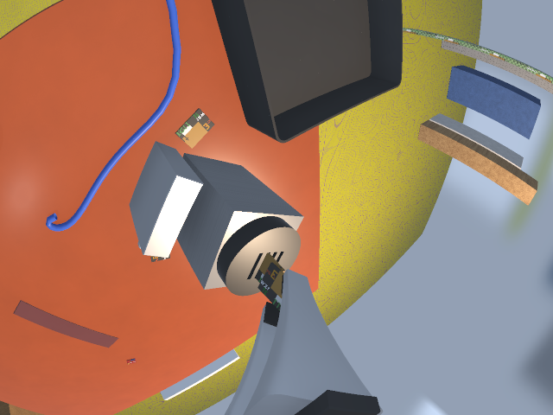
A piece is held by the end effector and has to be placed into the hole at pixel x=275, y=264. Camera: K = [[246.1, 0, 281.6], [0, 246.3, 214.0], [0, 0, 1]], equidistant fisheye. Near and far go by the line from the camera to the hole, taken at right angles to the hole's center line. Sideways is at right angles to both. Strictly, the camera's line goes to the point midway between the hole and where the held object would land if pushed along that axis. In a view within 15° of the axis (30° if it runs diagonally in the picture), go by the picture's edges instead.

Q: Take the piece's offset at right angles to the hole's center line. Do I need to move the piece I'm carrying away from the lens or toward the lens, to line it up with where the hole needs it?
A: I need to move it away from the lens.

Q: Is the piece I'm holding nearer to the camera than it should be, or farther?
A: It's nearer than it should be.

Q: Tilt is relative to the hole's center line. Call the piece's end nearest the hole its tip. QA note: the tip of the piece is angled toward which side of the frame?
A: Left

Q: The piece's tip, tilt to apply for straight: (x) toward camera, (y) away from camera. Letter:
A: y

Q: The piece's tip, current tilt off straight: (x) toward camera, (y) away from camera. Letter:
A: x

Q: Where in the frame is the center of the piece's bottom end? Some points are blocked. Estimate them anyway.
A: (264, 275)

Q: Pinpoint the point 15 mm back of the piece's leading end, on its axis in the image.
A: (278, 289)

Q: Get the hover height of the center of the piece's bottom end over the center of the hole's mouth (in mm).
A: 9.8 mm

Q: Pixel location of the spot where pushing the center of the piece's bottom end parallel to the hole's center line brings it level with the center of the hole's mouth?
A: (257, 266)
